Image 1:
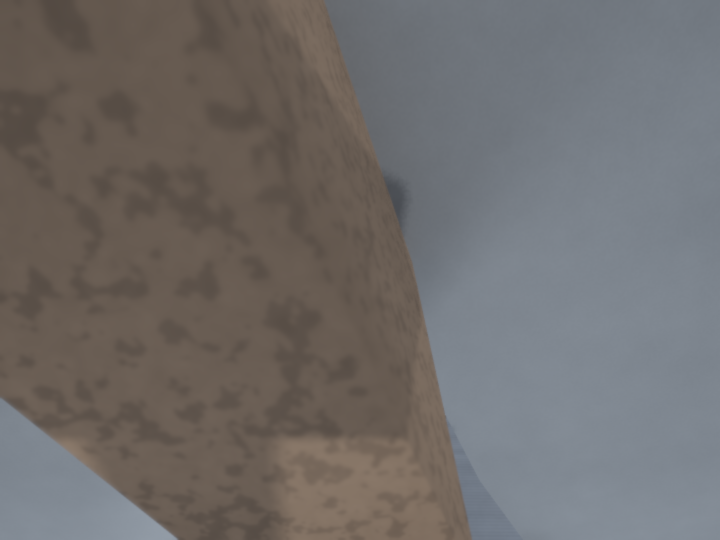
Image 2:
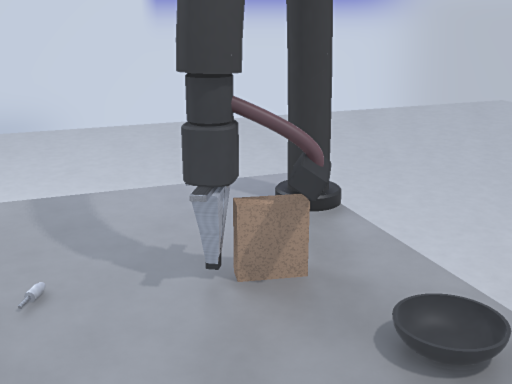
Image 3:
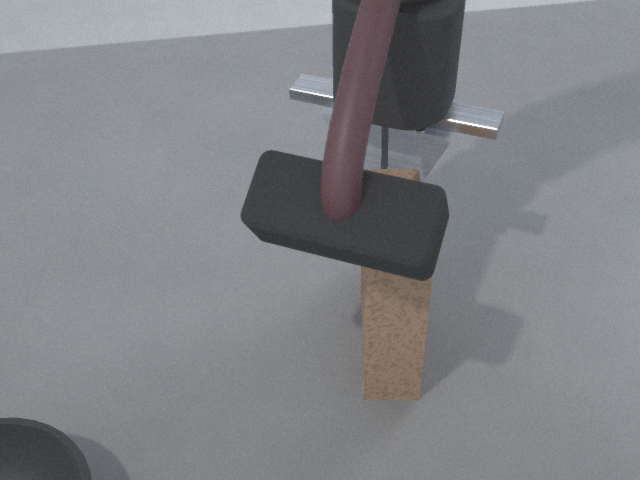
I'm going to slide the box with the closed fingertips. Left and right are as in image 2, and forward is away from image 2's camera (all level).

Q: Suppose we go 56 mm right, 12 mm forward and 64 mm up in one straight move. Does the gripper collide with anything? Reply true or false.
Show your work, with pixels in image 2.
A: Path of the gripper's tip: (213, 267) to (271, 201)
Height above the table: 11 mm to 75 mm
After 10 mm, a finger hits the box at (233, 197).
Answer: true
